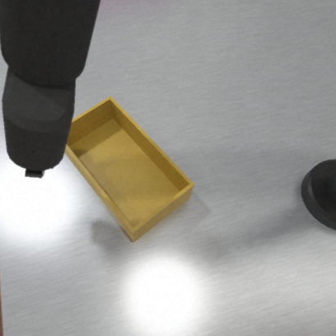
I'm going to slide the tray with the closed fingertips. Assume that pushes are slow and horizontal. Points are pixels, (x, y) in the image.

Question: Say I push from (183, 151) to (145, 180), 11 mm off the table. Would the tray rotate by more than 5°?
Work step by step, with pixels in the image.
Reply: In the image, it goes mostly left.
The center of mass is at (122, 167).
The push's line passes below the center of mass.
Pushing left, below the center of mass, turns it clockwise.
Answer: Yes.
